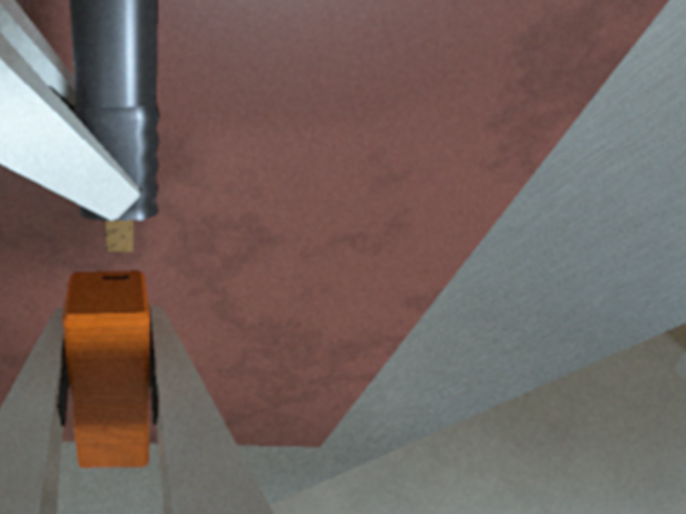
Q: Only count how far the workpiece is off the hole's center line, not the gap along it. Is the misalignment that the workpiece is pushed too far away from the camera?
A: Yes
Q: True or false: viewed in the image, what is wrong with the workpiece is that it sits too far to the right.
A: True
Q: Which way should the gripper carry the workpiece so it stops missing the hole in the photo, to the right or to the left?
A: It should carry it to the left.
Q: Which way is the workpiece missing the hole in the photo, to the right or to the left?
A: It's missing it to the right.
